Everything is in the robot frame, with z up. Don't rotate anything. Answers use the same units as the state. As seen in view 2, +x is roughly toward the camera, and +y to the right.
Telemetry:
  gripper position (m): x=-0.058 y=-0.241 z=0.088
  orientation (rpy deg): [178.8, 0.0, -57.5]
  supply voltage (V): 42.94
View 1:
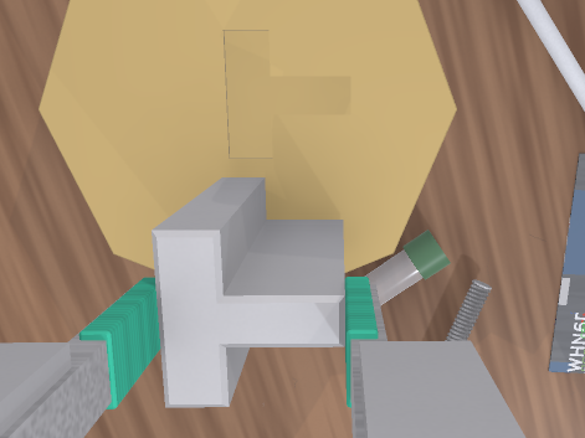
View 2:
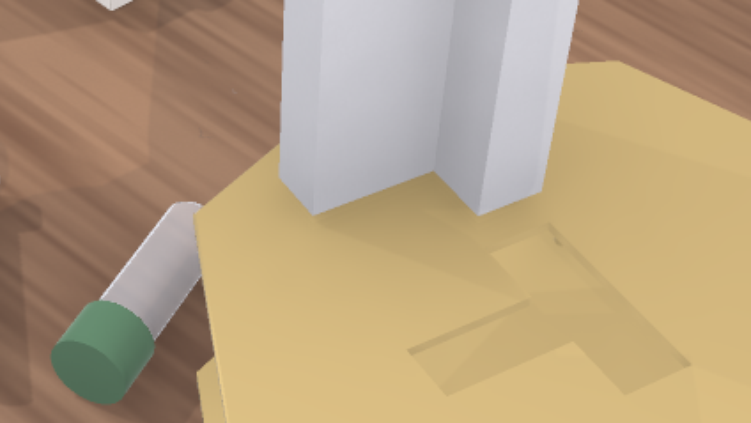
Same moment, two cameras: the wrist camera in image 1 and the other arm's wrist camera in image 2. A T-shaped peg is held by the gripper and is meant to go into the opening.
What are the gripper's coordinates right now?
x=-0.058 y=-0.241 z=0.088
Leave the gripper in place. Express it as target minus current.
x=0.000 y=0.000 z=0.000
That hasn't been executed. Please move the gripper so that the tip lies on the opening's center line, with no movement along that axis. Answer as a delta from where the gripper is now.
x=0.037 y=0.021 z=0.000
